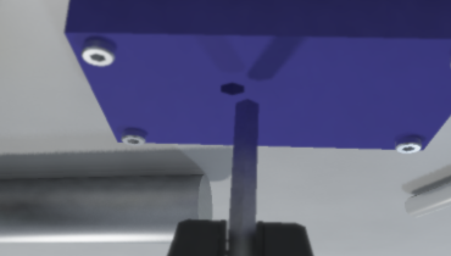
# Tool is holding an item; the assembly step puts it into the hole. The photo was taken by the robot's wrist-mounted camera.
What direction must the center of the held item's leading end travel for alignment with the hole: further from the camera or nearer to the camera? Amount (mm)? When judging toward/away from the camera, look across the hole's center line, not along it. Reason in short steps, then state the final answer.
Tip at (247, 106), hole at (232, 88)
Gap along the axis ≈ 4.7 mm
Pushed straight in, it lands at (247, 87)
Its miss has a component of 1.9 px nearer to the camera
Scale that way ≈ 2.22 px/mm
Offset = 1.9 / 2.22 = 0.9 mm
Final answer: 0.9 mm further
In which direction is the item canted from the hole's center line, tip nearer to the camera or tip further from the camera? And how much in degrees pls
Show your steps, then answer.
If it were straight, the item would be seen about 63° from end-on
It's seen about 46° from end-on
Its back end leans 63 - 46 = 17° nearer to the camera, so its tip points further from the camera
Final answer: 17 deg further
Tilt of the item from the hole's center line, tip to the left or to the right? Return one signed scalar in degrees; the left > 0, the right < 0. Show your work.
Tip at (247, 106)
30 mm back along its center line: (242, 224)
If it were straight, that would be at (243, 243)
The difference has a component of 2.2 px to the left
At about 5.27 px/mm, that's 2.2 / 5.27 = 0.4 mm
Its back end leans asin(0.4 / 30) = 1° that way, so its tip points to the right
Final answer: -1
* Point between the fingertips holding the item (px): (241, 225)
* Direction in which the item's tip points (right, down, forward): [0.07, -0.79, 0.61]
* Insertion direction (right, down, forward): [0.05, -0.94, 0.35]
